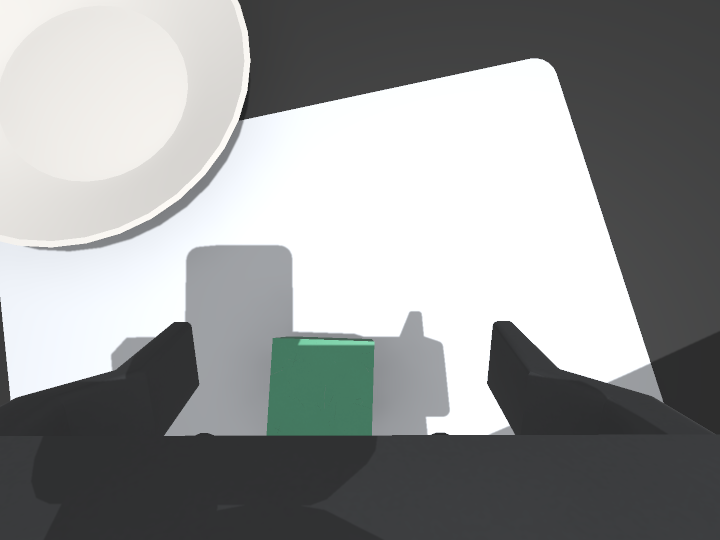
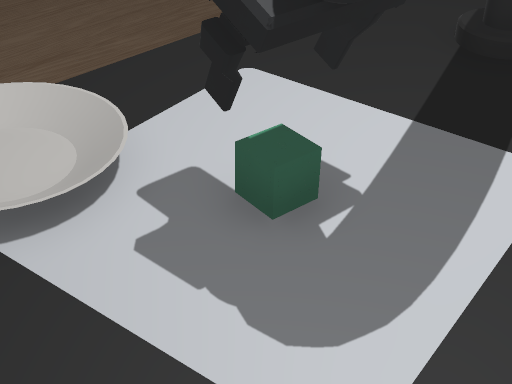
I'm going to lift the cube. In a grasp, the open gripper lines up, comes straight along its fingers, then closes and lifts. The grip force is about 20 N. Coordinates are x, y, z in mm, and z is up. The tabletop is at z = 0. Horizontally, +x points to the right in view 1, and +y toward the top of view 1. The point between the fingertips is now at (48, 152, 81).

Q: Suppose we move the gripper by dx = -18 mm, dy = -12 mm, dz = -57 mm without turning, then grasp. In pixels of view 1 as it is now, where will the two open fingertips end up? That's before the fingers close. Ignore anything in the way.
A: (205, 375) and (409, 375)

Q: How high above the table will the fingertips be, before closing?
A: 25 mm

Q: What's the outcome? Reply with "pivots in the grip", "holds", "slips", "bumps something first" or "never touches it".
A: holds

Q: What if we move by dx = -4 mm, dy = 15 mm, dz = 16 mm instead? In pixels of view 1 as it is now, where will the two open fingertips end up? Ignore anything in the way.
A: (161, 305) and (490, 304)

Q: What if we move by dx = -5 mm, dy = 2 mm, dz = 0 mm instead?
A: (180, 349) and (473, 348)

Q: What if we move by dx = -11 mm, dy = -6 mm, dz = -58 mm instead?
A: (223, 360) and (425, 359)

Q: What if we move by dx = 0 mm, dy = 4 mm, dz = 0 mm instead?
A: (196, 343) and (489, 342)
